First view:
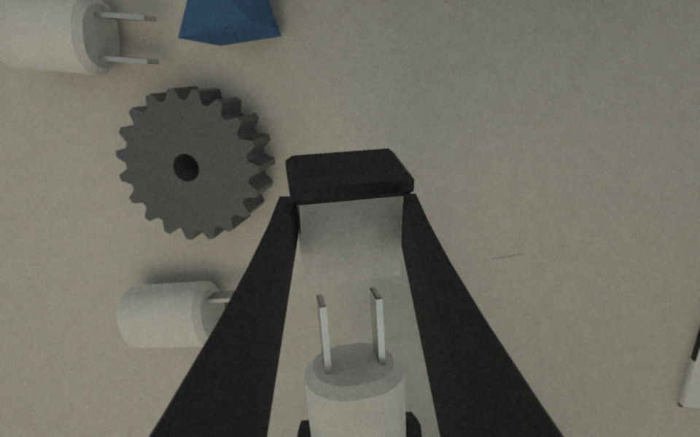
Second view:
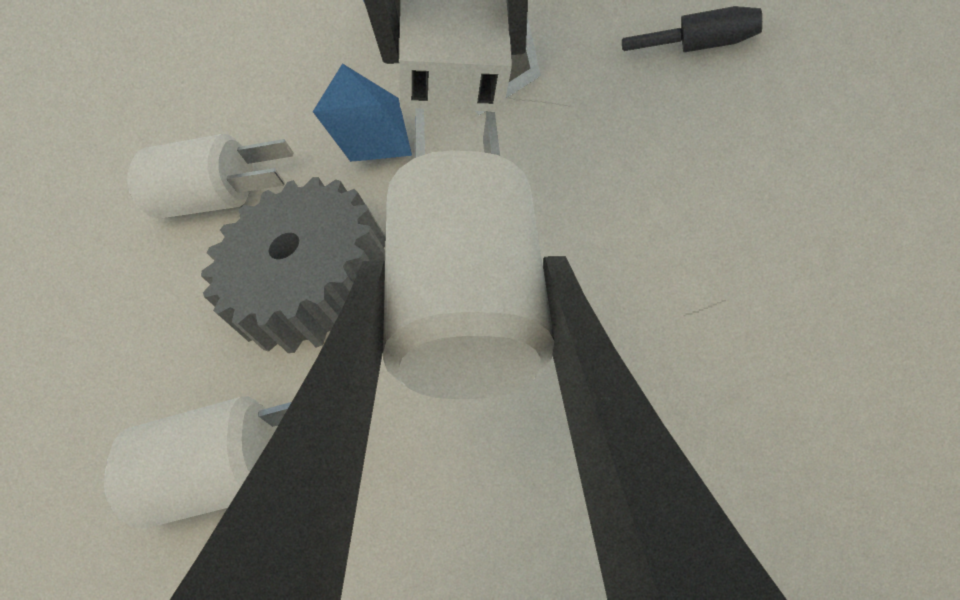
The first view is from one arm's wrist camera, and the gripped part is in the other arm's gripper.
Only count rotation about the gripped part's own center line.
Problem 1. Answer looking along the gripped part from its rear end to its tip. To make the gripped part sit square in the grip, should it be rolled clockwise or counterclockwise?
counterclockwise

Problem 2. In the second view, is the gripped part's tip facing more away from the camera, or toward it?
away

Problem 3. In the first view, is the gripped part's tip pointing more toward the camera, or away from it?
toward

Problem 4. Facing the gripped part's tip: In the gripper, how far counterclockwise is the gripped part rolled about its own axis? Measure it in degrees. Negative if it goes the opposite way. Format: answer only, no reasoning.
6

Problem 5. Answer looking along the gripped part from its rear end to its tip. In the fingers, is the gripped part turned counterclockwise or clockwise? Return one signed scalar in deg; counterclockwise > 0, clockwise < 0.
-6

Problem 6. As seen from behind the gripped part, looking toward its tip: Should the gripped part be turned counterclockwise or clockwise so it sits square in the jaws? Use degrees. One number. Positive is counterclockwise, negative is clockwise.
6
